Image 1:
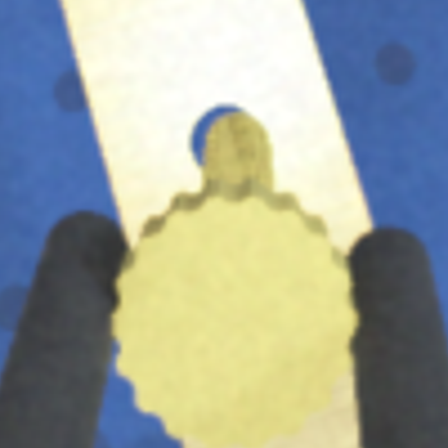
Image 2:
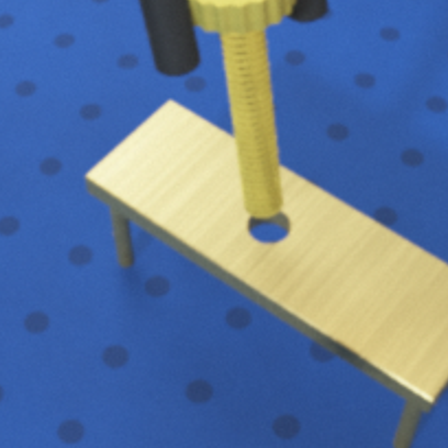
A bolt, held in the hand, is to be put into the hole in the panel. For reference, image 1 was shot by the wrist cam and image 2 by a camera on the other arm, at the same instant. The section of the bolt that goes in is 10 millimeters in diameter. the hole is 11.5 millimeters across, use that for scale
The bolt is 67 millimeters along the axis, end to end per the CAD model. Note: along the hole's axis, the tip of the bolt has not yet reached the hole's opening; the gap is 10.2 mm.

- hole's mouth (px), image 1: (226, 142)
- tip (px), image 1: (239, 145)
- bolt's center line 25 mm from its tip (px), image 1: (237, 197)
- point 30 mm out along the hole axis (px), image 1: (223, 154)
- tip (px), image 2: (263, 205)
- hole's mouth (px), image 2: (269, 225)
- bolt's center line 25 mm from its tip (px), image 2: (254, 128)
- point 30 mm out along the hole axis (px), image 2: (272, 150)
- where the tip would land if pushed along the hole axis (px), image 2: (262, 229)
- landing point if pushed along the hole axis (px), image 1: (239, 142)
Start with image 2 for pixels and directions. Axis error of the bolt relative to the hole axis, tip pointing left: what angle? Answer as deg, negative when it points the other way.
-6
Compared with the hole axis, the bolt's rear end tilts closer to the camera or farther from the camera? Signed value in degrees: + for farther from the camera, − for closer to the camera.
9
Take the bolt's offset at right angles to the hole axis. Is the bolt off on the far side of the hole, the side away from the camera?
No
